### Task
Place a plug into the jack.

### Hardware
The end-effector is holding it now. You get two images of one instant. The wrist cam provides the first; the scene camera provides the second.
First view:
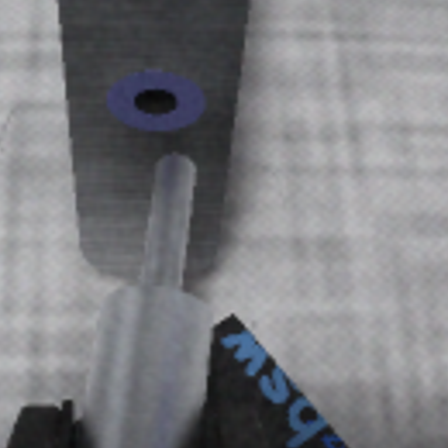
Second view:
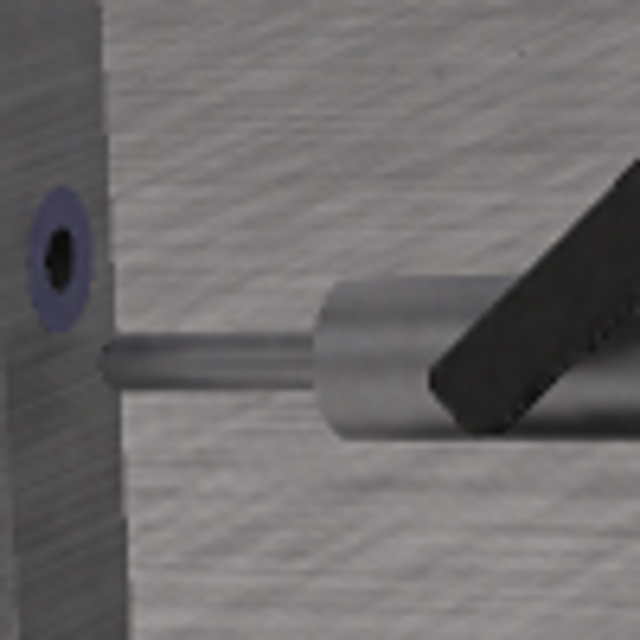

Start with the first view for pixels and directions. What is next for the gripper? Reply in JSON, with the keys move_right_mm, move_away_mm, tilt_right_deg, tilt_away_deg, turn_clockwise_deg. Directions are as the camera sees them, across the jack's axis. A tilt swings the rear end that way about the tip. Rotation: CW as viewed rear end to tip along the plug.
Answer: {"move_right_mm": -2.3, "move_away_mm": -7.3, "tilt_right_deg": 4, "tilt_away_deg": 3, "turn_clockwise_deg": 0}
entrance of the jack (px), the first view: [156, 101]
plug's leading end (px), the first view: [176, 162]
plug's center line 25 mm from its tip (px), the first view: [147, 382]
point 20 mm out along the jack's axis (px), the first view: [147, 283]
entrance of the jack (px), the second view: [60, 259]
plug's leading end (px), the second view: [111, 363]
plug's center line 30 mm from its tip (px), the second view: [520, 357]
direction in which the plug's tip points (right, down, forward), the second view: [-0.78, 0.01, 0.62]
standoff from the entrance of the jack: 2.1 mm
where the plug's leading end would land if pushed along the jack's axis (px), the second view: [81, 362]
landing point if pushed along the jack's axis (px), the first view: [177, 145]
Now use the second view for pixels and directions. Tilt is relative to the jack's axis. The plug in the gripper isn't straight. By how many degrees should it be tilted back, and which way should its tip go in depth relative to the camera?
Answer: 5°, tip toward the camera
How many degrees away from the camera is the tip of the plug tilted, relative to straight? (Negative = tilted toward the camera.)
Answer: 5°
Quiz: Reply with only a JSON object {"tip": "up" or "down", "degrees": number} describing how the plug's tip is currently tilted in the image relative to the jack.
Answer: {"tip": "down", "degrees": 3}
